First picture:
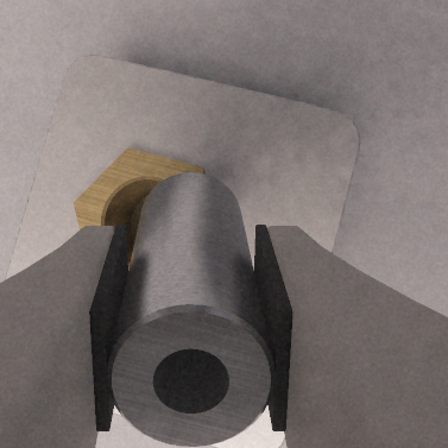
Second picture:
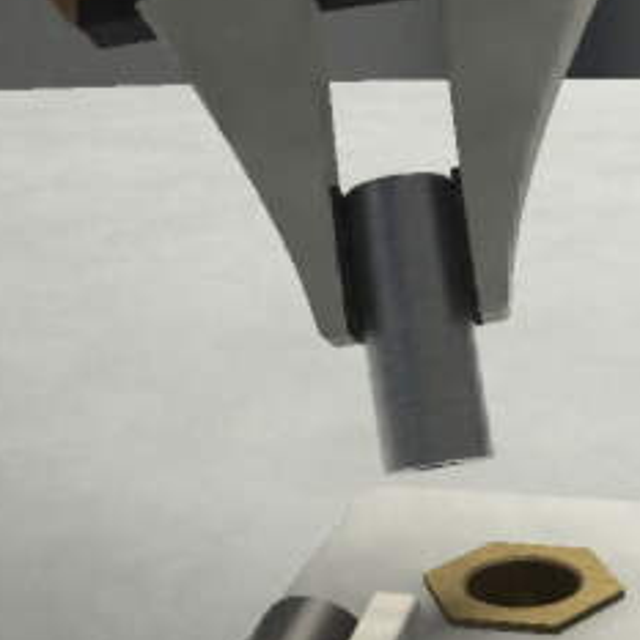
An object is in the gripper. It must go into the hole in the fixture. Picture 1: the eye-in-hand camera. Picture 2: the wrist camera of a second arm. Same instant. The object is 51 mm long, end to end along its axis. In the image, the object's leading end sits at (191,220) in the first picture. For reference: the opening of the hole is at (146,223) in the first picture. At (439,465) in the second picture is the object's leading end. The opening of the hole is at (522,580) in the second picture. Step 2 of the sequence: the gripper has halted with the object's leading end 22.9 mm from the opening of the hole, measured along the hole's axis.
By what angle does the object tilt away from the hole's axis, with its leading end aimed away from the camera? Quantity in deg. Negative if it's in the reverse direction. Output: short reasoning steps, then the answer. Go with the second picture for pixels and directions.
If it were straight, the object would be seen about 69° from end-on
It's seen about 93° from end-on
Its back end leans 93 - 69 = 24° further from the camera, so its leading end points nearer to the camera
Answer: -24
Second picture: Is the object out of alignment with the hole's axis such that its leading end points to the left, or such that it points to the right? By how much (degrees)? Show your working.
Leading end at (439,465)
50 mm back along its center line: (399,190)
If it were straight, that would be at (431,185)
The difference has a component of 36.7 px to the left
At about 5.67 px/mm, that's 36.7 / 5.67 = 6.5 mm
Its back end leans asin(6.5 / 50) = 7° that way, so its leading end points to the right
Answer: Right, 7°
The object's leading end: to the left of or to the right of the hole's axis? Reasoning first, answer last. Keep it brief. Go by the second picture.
Leading end at (439,465), hole at (522,580)
Gap along the axis ≈ 22.9 mm
Pushed straight in, it lands at (446,583)
Its miss has a component of 76.5 px to the left
Scale that way ≈ 5.45 px/mm
Offset = 76.5 / 5.45 = 14.0 mm
Answer: Left
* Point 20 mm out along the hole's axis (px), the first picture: (125,220)
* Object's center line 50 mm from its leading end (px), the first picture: (191,378)
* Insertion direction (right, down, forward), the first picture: [0.14, 0.11, 0.98]
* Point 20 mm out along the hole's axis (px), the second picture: (518,478)
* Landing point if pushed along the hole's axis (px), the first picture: (204,223)
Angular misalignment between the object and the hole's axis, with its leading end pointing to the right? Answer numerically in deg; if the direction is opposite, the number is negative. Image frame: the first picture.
-7
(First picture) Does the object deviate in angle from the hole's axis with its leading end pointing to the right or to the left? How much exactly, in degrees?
Left, 7°
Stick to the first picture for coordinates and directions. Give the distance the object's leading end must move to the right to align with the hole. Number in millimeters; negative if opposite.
-14.0
